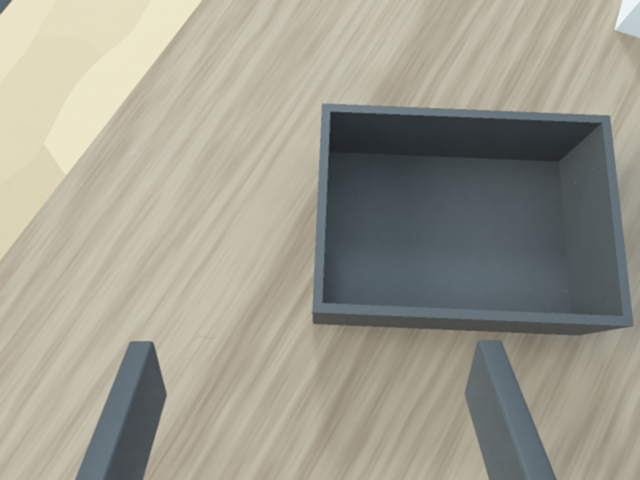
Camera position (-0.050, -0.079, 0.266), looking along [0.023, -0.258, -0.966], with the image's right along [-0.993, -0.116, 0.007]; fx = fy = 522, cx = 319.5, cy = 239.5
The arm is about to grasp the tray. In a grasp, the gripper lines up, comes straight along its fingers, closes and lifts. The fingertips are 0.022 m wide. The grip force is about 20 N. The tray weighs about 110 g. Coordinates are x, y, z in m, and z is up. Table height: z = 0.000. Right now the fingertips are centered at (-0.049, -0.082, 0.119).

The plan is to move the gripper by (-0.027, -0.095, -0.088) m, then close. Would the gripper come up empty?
No.

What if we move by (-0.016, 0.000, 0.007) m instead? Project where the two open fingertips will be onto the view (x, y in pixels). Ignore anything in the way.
(214, 374) and (539, 373)

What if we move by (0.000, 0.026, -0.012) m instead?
(155, 462) and (453, 460)
